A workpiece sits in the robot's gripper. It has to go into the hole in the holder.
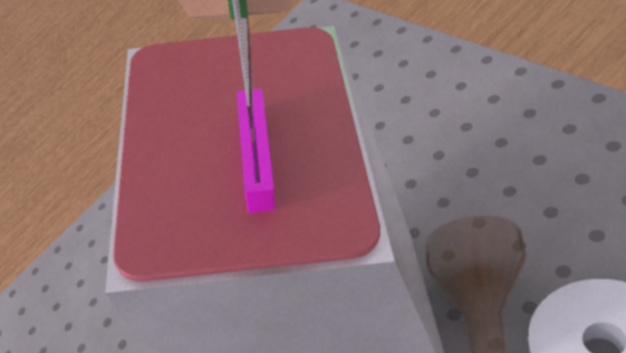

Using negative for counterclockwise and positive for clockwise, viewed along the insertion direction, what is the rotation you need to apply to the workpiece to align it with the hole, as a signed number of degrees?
-3.0°
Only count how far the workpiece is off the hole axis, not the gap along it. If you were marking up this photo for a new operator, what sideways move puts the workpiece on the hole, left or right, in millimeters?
Left, 0.7 mm
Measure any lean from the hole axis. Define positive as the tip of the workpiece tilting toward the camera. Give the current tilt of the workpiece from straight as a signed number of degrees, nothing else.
-4.7
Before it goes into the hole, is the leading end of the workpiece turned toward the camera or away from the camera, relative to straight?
away
